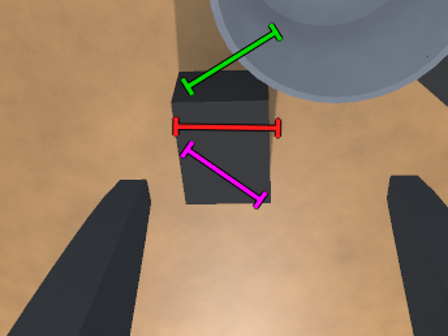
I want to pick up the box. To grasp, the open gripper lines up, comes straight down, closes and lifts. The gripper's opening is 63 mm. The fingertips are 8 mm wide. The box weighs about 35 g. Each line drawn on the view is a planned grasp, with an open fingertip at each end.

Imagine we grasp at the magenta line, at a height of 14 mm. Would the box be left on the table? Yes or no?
Yes
